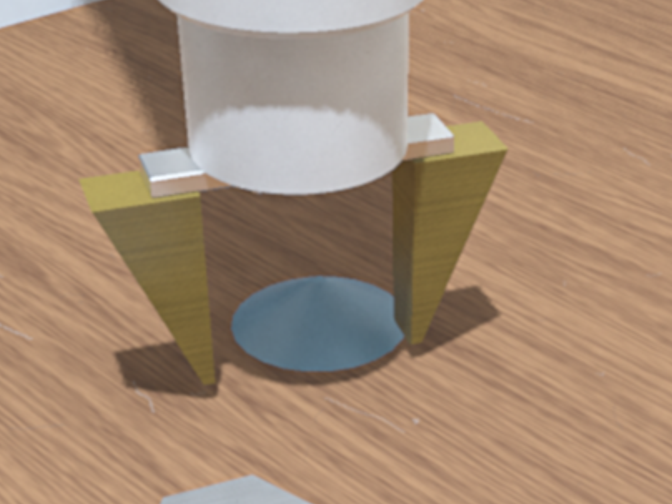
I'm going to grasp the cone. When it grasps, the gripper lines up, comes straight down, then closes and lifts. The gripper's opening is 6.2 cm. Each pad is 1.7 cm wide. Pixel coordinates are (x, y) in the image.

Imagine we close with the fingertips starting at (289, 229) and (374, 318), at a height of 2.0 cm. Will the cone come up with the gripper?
No
